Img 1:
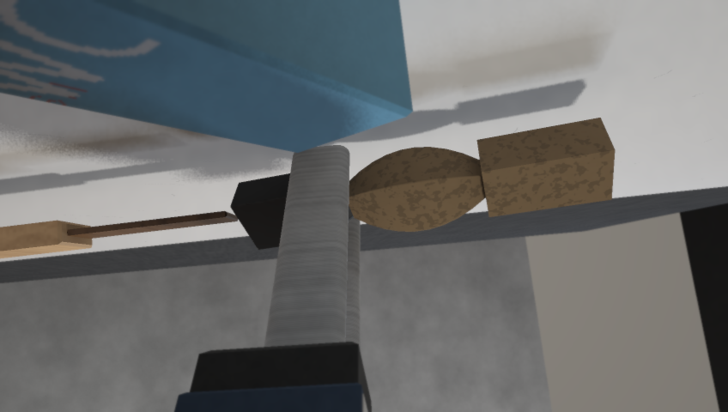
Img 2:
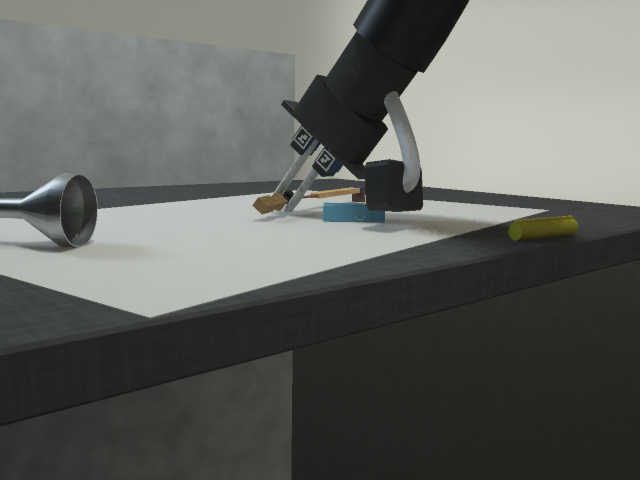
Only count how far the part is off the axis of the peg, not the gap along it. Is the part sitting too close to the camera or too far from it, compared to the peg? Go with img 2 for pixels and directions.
Too close

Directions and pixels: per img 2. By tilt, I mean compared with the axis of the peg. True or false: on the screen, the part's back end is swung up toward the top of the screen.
False

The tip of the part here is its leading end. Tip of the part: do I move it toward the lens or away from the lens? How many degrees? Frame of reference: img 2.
Toward the lens, 10°

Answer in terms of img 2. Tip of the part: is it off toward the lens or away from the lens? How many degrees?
Away from the lens, 10°

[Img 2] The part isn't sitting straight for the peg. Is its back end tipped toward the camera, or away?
Toward

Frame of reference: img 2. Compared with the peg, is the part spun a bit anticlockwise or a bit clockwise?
clockwise

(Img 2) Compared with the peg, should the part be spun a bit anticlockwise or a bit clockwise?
anticlockwise

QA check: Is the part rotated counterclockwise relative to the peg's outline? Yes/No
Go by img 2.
No
